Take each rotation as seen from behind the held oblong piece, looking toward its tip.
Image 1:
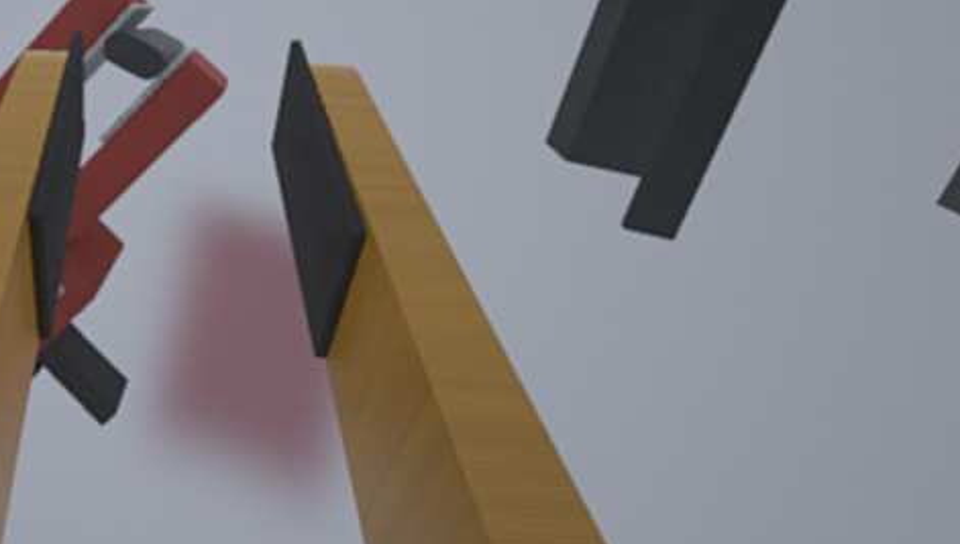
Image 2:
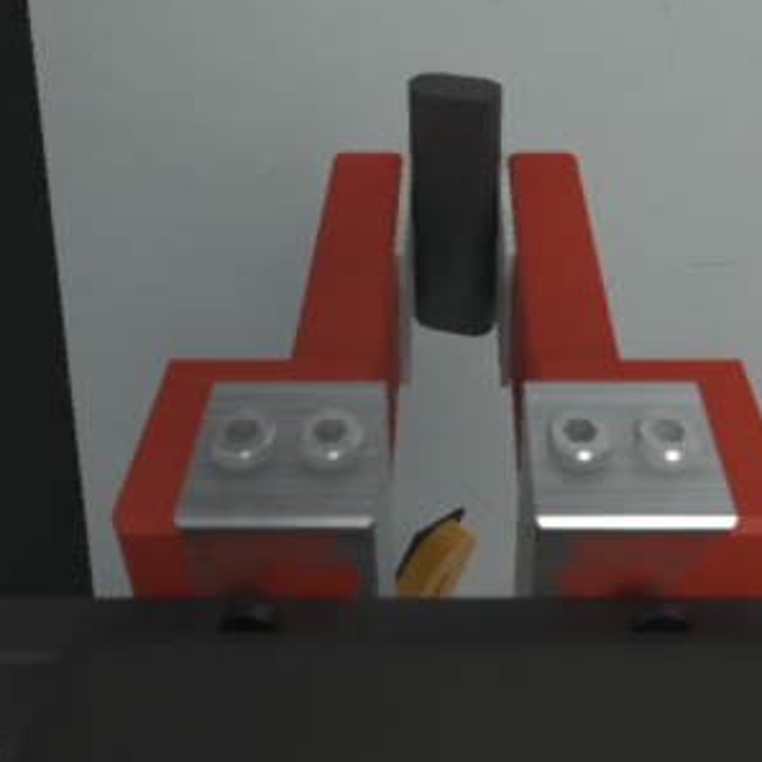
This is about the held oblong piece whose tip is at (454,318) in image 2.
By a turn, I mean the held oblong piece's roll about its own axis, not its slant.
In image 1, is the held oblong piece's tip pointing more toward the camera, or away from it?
toward
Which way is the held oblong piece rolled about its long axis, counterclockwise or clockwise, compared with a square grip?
clockwise
